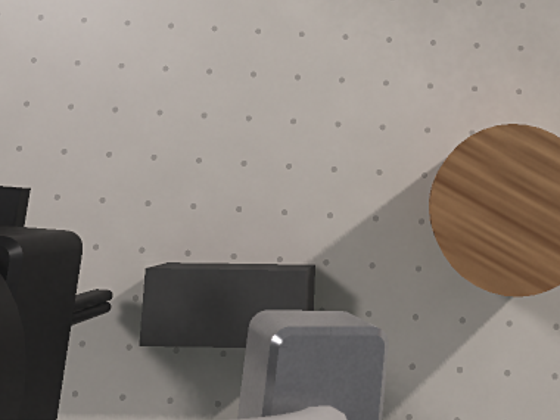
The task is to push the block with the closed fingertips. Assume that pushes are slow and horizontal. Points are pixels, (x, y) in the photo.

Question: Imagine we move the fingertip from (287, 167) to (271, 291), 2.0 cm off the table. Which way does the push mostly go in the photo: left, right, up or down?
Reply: down

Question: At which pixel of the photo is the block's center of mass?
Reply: (231, 303)

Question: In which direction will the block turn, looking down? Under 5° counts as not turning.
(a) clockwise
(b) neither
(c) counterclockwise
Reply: a
